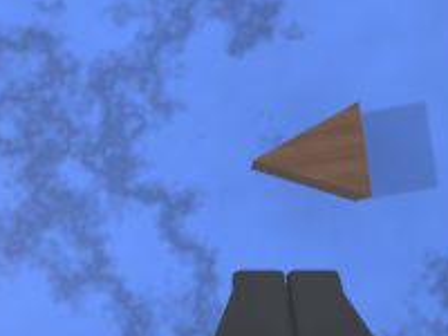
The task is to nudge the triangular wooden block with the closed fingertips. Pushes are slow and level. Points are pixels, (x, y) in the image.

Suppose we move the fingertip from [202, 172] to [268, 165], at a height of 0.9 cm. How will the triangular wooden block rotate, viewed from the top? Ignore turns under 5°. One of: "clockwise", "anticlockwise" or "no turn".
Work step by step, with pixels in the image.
In the image, it goes mostly right.
The center of mass is at [321, 157]. Projected to the push's height, it's at [318, 160].
The push's line passes through the center of mass.
Pushing right, through the center of mass, slides it with almost no turn.
Answer: no turn
